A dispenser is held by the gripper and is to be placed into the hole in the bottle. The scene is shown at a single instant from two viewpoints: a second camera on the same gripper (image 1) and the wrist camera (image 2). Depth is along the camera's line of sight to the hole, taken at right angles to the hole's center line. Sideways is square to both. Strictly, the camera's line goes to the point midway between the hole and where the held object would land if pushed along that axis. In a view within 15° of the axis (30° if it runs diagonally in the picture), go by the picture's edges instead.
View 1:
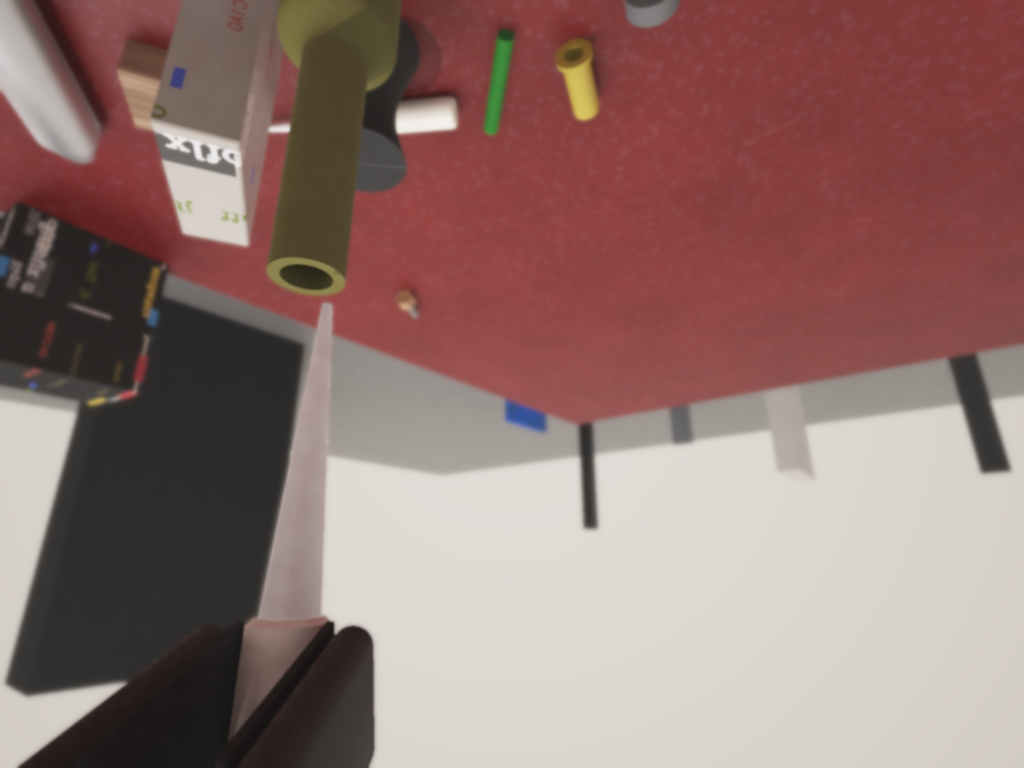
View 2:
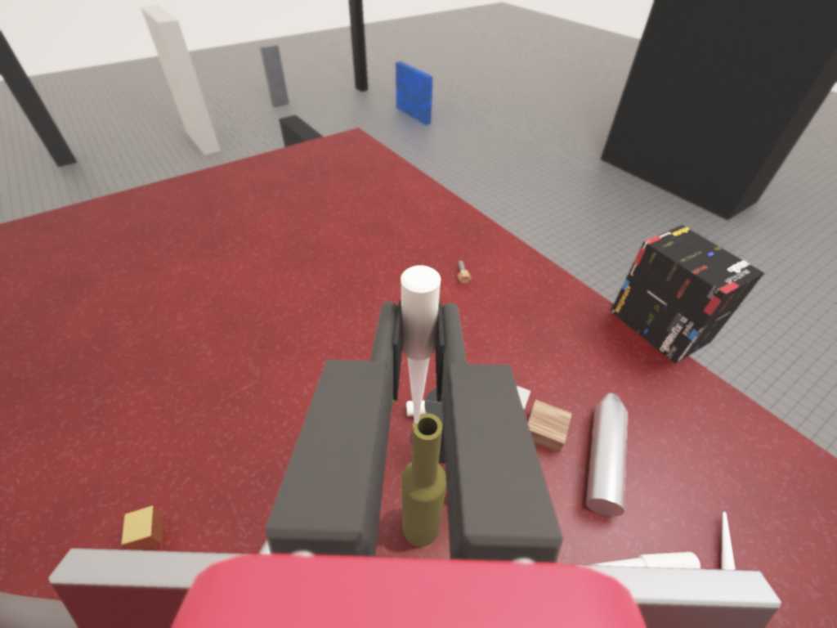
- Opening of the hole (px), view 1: [306, 277]
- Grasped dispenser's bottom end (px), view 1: [327, 305]
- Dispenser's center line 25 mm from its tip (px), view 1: [312, 433]
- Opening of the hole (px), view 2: [427, 426]
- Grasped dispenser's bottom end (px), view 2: [416, 421]
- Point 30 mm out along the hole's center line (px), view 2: [429, 391]
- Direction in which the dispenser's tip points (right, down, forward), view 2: [-0.01, 0.69, 0.72]
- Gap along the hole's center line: 7 mm
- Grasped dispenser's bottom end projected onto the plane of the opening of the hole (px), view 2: [416, 428]
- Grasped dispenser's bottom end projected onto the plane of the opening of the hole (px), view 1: [331, 273]
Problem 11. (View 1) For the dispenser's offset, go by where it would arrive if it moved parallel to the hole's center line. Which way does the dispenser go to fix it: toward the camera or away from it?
Away from the camera, 4 mm.
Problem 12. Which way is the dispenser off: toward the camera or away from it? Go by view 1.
Toward the camera, 4 mm.
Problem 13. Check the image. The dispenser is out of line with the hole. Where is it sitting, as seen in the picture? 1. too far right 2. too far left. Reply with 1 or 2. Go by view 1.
1
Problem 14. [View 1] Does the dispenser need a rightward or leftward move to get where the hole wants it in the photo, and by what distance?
Leftward, 4 mm
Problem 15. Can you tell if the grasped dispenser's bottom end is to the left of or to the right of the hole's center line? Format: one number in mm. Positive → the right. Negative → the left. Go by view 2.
-5
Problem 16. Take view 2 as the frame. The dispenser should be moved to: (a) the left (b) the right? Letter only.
b
